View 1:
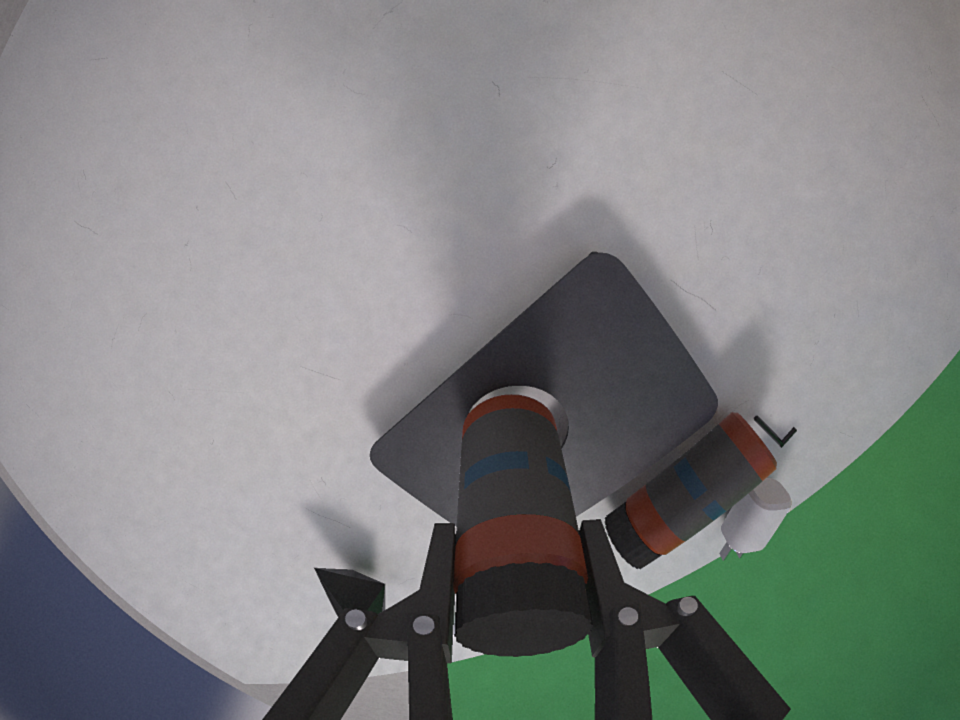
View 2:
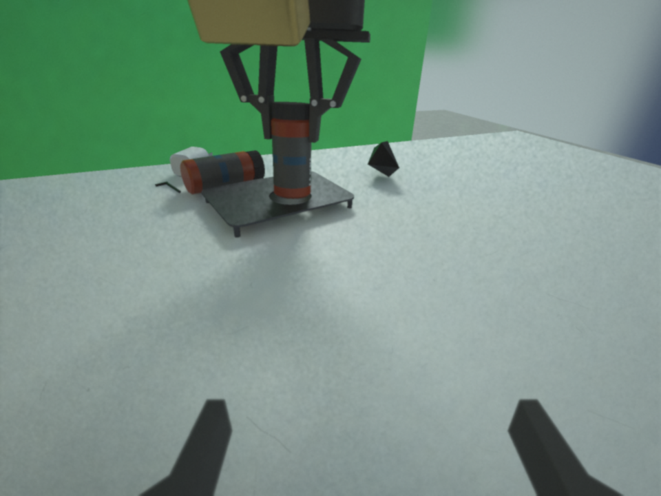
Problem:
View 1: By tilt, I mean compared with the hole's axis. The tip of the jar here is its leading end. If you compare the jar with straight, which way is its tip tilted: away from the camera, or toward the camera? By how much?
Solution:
Toward the camera, 6 degrees
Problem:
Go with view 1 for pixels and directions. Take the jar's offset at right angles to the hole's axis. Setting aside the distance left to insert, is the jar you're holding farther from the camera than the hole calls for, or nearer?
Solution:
Nearer
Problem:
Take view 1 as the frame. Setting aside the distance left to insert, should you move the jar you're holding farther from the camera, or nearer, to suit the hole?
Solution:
Farther
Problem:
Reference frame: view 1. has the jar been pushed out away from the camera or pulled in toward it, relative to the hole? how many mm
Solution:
pulled in toward the camera, 4.3 mm
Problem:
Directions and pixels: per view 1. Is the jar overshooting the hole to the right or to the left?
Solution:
left
